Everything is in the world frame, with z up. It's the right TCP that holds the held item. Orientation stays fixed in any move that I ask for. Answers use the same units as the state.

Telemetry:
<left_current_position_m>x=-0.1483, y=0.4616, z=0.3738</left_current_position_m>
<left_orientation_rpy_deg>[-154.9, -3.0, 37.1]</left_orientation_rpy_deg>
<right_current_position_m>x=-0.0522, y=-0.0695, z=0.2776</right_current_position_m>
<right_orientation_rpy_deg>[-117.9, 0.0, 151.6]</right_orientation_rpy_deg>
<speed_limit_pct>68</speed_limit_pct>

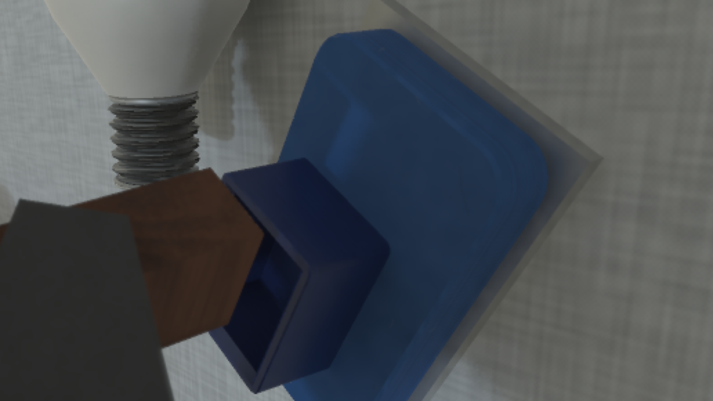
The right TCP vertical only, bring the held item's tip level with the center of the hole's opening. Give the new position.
x=-0.0522, y=-0.0695, z=0.2614
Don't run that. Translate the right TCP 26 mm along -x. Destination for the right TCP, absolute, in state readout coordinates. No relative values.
x=-0.0782, y=-0.0695, z=0.2776
